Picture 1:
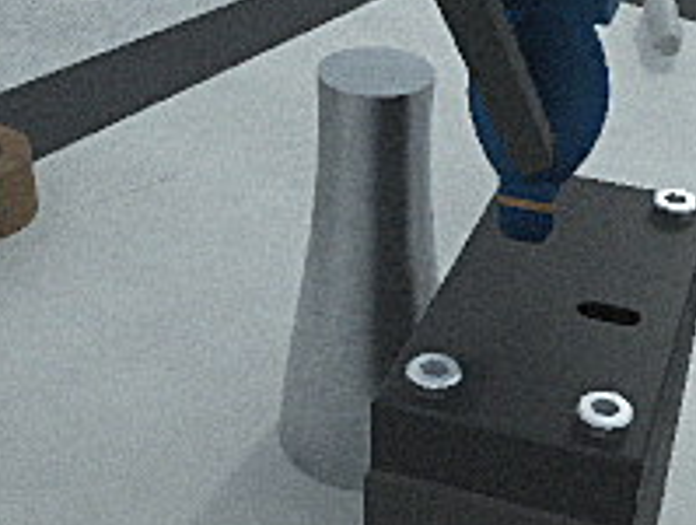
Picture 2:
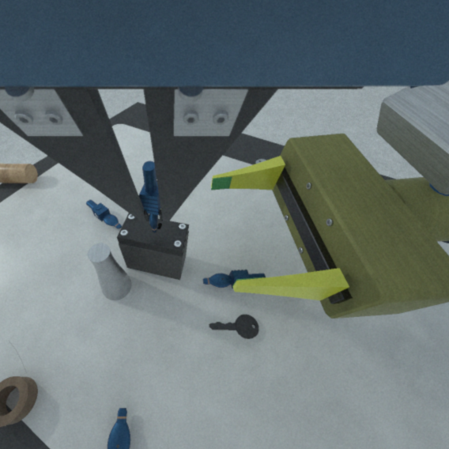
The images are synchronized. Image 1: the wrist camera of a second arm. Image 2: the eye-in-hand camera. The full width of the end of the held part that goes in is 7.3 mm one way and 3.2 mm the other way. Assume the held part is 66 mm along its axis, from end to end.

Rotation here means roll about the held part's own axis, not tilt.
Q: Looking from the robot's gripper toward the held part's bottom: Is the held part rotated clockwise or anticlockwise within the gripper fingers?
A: clockwise
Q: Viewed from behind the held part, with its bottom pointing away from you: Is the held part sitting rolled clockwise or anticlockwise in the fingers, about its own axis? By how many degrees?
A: clockwise, 13°
